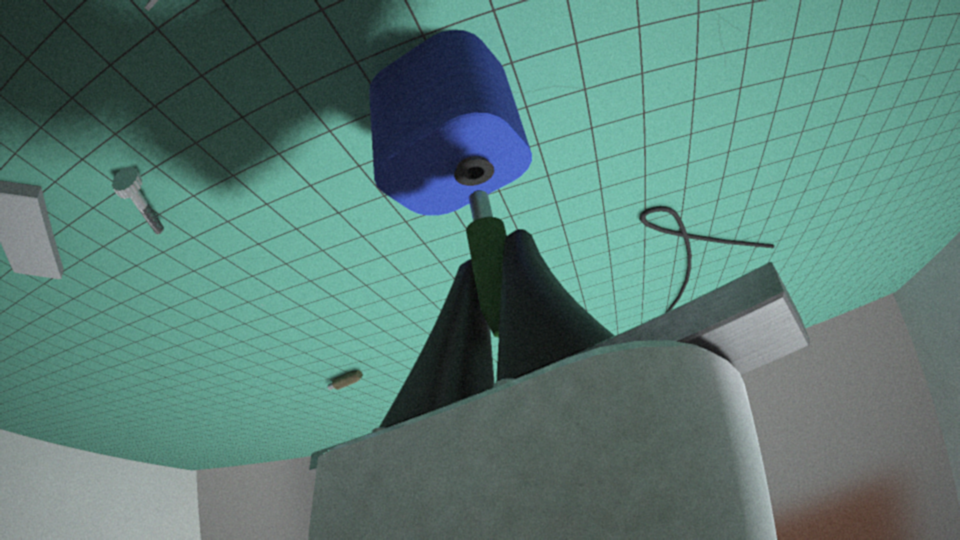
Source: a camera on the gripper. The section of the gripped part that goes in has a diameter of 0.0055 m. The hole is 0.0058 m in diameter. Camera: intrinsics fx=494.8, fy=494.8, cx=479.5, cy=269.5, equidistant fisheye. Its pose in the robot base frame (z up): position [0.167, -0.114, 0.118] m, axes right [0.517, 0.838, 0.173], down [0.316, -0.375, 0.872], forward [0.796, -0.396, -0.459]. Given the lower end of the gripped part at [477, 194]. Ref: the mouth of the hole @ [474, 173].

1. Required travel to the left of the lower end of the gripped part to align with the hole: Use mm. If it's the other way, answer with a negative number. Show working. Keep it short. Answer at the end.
Tip at [477, 194], hole at [474, 173]
Gap along the axis ≈ 8.3 mm
Pushed straight in, it lands at [472, 171]
Its miss has a component of 1.2 px to the left
Scale that way ≈ 3.55 px/mm
Offset = 1.2 / 3.55 = 0.3 mm
Answer: -0.3
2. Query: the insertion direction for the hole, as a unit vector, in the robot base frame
[0.00, 0.00, -1.00]
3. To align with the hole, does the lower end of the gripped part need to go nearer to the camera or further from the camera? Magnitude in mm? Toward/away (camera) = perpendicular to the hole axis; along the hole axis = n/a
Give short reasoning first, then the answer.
Tip at [477, 194], hole at [474, 173]
Gap along the axis ≈ 8.3 mm
Pushed straight in, it lands at [472, 171]
Its miss has a component of 2.1 px nearer to the camera
Scale that way ≈ 2.2 px/mm
Offset = 2.1 / 2.2 = 1.0 mm
Answer: 1.0 mm further
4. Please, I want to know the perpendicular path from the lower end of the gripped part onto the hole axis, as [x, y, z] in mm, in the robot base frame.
[1.0, -0.1, 0.0]
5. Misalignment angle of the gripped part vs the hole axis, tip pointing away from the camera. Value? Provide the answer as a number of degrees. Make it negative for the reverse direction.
0
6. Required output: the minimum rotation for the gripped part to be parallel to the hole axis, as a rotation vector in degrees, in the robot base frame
[0, 0, 0]
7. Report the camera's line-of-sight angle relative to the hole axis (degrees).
52
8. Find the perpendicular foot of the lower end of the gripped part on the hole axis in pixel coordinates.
[479, 196]
